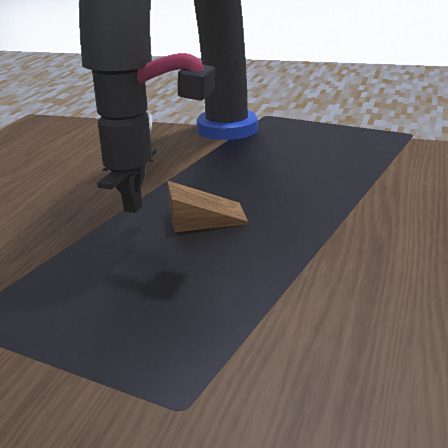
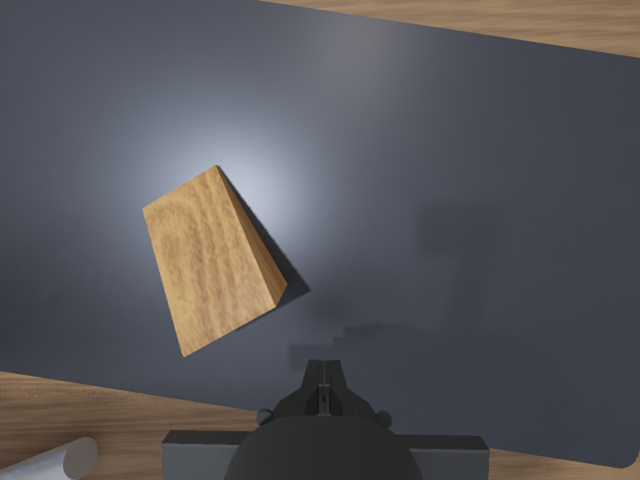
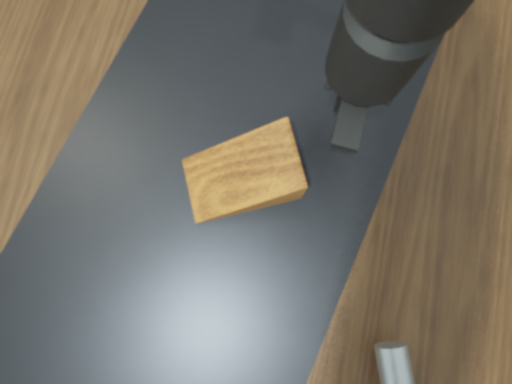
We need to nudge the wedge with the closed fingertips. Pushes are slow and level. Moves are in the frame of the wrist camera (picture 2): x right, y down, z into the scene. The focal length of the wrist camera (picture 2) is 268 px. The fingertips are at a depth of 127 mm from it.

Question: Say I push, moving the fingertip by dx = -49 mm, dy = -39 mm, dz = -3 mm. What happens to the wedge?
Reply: It slides along with almost no turn.

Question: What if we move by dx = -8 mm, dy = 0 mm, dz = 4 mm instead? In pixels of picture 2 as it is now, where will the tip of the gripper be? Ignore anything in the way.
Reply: (307, 368)
